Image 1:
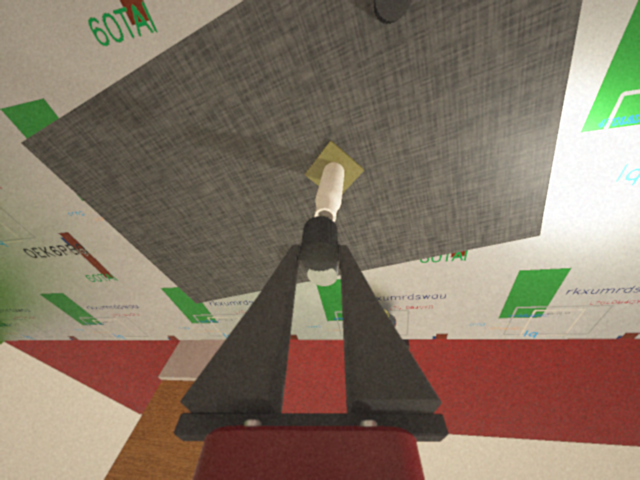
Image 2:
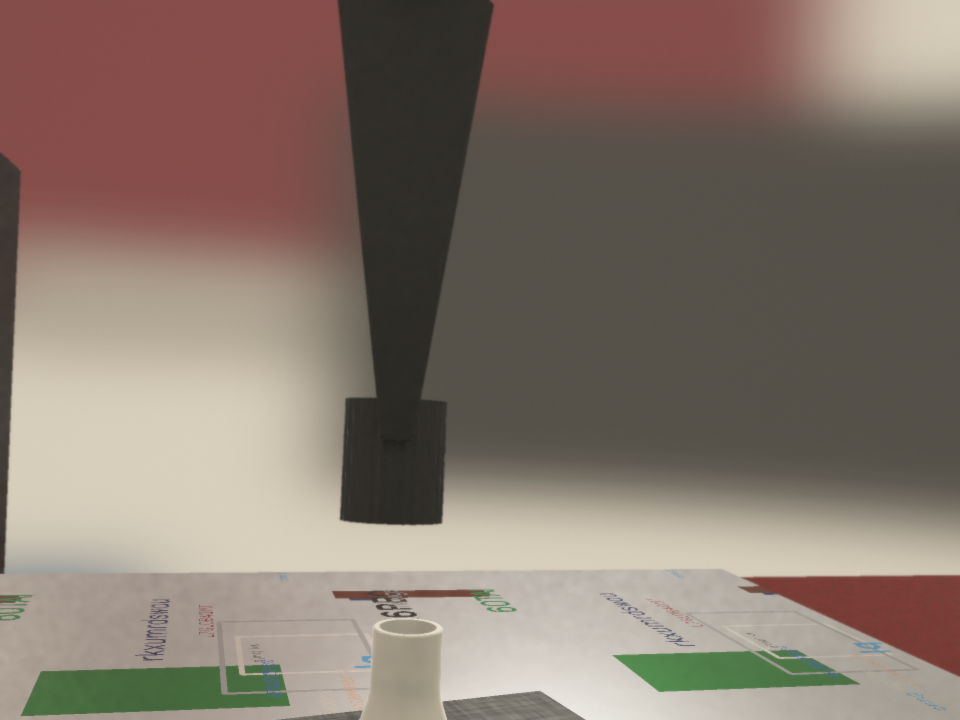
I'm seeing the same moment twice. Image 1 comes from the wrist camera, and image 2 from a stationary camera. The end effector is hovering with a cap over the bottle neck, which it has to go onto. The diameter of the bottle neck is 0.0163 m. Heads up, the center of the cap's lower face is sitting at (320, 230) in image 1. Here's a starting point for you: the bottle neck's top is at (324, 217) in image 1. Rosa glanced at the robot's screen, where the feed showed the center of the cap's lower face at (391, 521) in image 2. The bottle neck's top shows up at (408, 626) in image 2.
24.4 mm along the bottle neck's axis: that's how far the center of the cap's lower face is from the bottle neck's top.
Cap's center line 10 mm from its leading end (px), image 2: (393, 477)
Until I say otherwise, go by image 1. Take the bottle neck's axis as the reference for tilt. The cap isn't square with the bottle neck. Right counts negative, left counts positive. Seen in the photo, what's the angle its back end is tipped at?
-5°
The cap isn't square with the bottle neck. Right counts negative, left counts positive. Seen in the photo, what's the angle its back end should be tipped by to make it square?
5°
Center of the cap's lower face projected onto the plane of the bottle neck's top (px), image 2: (386, 626)
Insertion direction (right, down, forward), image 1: [0.10, -0.63, 0.77]
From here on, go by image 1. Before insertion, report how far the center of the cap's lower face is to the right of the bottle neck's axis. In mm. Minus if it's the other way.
-1.4
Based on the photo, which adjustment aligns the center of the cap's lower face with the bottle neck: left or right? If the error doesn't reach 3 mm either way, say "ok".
ok
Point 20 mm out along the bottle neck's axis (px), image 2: (412, 540)
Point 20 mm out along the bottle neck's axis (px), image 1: (322, 232)
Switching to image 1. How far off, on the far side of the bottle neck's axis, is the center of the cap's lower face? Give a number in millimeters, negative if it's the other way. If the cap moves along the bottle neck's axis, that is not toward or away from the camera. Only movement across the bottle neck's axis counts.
-4.8
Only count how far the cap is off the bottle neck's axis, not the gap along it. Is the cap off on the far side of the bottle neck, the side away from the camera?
No
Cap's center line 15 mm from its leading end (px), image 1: (319, 244)
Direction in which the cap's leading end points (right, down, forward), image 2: [-0.04, 1.00, -0.08]
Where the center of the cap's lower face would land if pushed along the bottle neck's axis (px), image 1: (324, 211)
